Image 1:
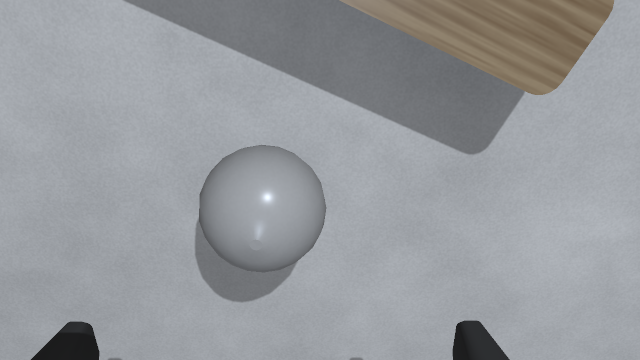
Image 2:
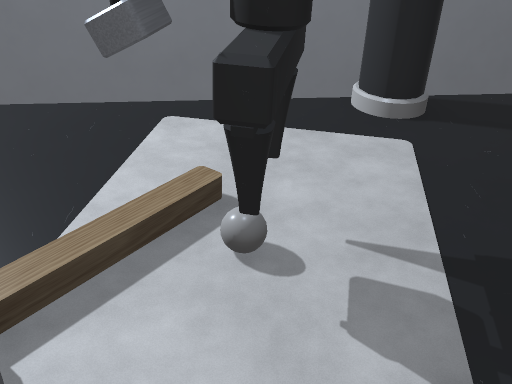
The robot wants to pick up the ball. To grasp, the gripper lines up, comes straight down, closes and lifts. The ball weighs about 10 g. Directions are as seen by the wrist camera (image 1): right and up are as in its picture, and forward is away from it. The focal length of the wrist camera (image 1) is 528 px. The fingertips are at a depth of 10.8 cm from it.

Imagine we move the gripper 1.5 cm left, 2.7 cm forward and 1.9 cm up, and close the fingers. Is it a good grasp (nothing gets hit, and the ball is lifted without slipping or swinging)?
Yes.
